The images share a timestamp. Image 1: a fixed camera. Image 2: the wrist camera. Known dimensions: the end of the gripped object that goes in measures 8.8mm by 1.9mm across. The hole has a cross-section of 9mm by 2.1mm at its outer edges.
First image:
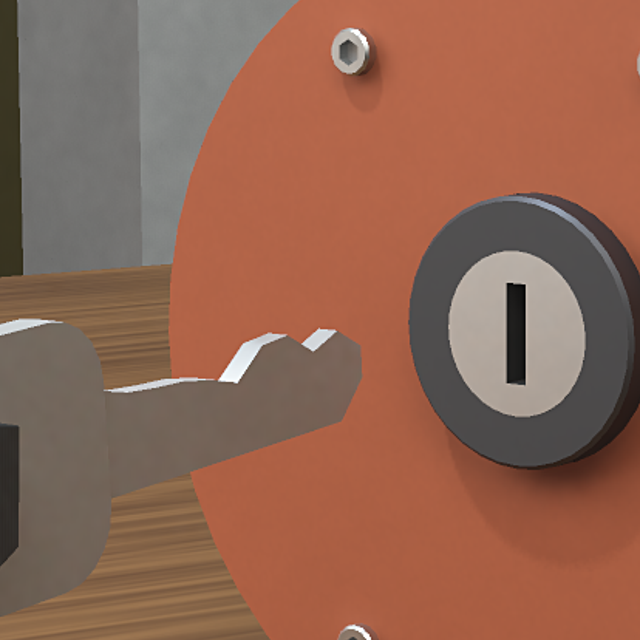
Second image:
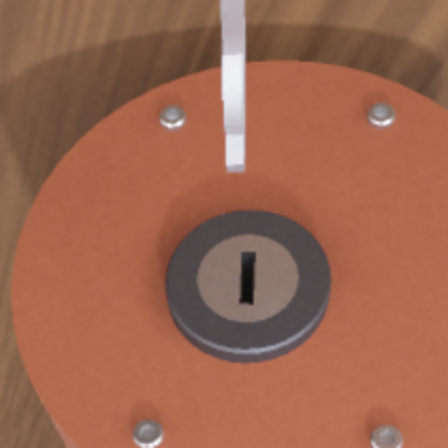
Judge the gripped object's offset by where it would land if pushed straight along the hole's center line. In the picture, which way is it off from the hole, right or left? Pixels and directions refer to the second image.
left
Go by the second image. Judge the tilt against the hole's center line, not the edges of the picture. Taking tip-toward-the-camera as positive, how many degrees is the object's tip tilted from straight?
4 degrees
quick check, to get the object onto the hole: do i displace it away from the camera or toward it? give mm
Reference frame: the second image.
away from the camera, 0.9 mm
